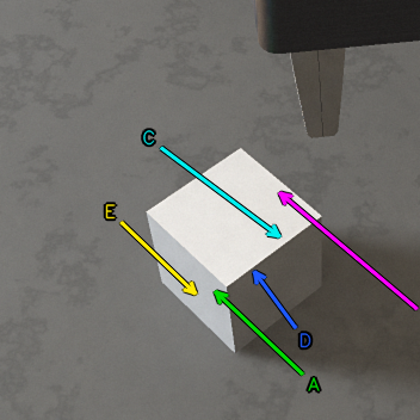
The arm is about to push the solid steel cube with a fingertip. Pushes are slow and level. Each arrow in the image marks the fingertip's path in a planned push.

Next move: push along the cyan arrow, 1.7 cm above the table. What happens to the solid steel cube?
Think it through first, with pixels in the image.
The push goes from (161, 148) to (278, 235).
In the image, it goes mostly right.
The center of mass is at (237, 250). Projected to the push's height, it's at (239, 260).
The push's line passes above the center of mass.
Pushing right, above the center of mass, turns it clockwise.
Answer: It slides, and turns clockwise by about 40° (seen from above).
